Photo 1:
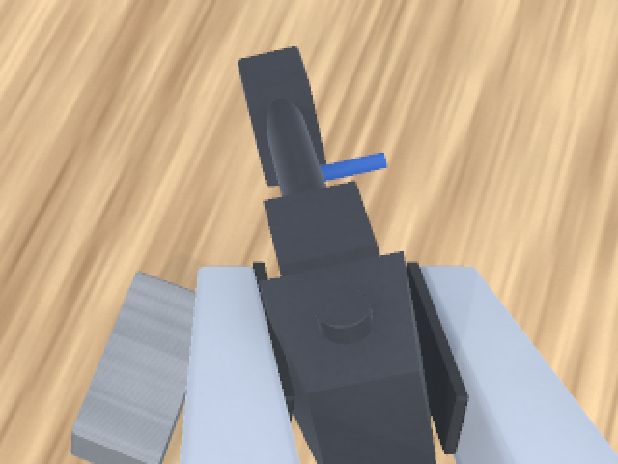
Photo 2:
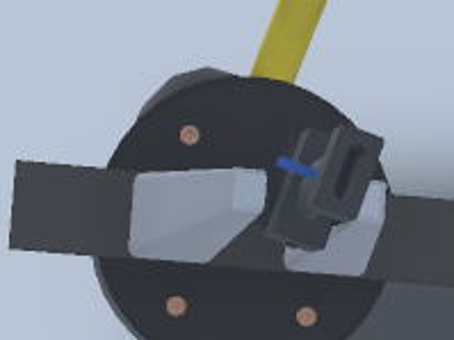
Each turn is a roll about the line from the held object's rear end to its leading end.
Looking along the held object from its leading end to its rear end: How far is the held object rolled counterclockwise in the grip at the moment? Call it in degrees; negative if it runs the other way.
-15.7

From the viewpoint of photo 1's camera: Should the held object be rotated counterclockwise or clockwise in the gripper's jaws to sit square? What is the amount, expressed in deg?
clockwise, 15.7°

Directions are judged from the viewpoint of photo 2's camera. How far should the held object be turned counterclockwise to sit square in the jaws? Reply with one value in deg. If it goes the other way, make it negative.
15.7

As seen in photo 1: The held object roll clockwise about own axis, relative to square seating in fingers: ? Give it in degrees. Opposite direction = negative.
-15.7
